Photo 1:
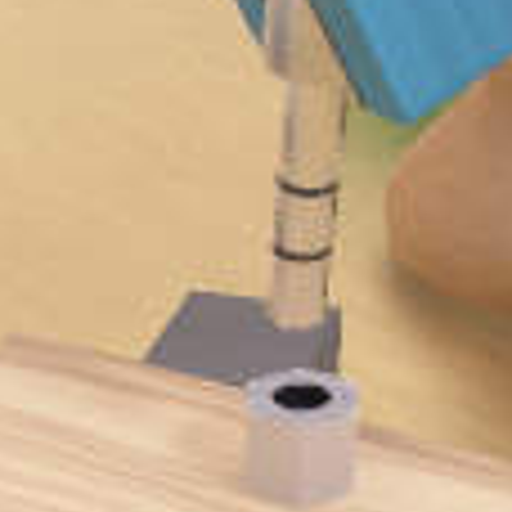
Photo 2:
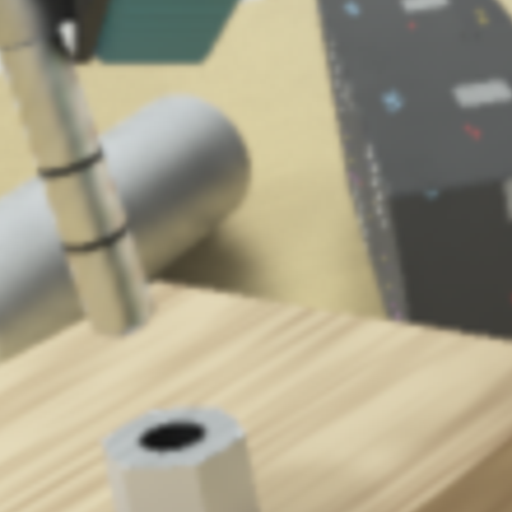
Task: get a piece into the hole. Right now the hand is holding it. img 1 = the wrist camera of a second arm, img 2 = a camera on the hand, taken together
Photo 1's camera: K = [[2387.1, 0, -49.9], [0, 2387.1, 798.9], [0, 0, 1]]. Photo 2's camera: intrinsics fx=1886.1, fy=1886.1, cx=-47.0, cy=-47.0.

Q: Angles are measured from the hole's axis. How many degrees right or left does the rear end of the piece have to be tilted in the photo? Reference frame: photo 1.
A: 3° left.
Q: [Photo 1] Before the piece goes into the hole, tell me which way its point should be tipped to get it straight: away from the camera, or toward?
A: Toward
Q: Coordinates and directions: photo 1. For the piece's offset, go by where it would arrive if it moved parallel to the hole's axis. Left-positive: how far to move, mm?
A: -1.0 mm
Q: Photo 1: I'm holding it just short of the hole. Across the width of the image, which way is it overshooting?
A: To the left.
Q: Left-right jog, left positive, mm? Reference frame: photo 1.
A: -1.0 mm
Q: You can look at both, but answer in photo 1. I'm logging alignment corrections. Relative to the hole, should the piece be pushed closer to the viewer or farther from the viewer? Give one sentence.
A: It should be pushed farther from the viewer.
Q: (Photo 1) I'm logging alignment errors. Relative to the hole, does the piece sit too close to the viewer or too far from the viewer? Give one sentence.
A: It sits too close to the viewer.
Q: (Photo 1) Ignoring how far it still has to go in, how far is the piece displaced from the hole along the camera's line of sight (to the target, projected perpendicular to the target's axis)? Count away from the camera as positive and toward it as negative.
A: -2.7 mm
